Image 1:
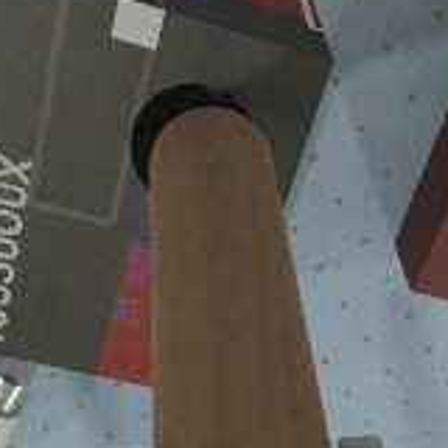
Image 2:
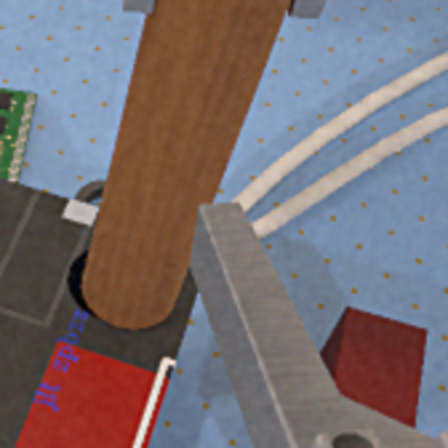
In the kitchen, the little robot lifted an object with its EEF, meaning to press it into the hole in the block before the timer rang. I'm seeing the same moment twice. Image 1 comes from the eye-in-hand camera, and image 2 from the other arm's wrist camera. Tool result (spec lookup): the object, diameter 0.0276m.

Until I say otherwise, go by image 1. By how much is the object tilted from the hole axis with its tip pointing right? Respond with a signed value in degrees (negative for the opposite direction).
-1
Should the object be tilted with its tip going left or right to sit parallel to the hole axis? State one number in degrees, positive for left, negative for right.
-1
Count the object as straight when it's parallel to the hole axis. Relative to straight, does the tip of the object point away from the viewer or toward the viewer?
toward
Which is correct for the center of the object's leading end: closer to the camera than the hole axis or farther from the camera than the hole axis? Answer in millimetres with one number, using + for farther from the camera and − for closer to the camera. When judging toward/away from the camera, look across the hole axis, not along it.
+3.6
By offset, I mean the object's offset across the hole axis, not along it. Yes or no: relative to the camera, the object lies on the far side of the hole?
Yes
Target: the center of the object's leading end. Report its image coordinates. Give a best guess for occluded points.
(211, 165)
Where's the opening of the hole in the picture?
(194, 149)
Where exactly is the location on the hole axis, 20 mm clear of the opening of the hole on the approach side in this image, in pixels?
(195, 188)
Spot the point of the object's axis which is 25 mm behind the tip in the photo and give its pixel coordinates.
(216, 218)
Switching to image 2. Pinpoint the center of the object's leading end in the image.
(127, 291)
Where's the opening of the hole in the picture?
(115, 282)
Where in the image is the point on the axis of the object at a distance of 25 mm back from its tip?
(143, 241)
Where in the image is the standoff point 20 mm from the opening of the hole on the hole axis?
(125, 240)
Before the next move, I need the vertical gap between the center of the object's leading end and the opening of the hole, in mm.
0.6
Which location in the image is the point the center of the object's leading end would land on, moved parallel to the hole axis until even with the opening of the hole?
(127, 293)
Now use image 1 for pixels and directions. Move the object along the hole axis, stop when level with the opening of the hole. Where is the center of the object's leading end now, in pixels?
(211, 164)
